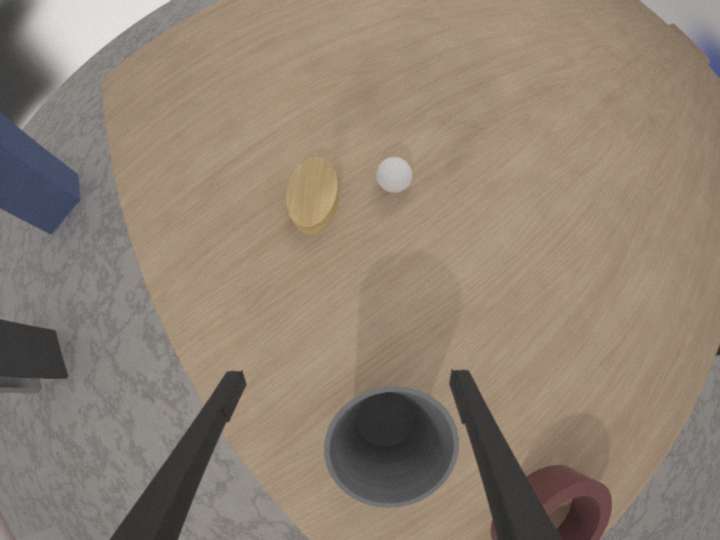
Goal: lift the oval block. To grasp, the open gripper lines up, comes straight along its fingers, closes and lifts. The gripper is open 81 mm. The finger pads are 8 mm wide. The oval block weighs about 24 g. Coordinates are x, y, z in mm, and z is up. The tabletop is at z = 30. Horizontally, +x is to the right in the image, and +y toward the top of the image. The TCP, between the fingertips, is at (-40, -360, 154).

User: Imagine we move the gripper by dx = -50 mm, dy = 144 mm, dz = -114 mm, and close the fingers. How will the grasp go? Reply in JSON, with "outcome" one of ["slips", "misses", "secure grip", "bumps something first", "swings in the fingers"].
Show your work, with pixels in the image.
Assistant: Open fingertips: (258, 197) and (346, 191)
Their height above the table: 10 mm
Way in: clear.
The fingers overlap it by 11 mm from their tips.
Width at the pads: 43 mm
Once gripped, the pads press on it head-on.
Weight: about 24 g
Center of mass: (313, 194)
The pads can hold that.
Answer: {"outcome": "secure grip"}

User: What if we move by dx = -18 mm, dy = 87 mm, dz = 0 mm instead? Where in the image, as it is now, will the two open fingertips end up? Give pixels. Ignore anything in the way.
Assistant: (226, 186) and (396, 175)

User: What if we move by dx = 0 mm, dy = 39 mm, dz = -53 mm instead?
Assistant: (283, 302) and (424, 299)
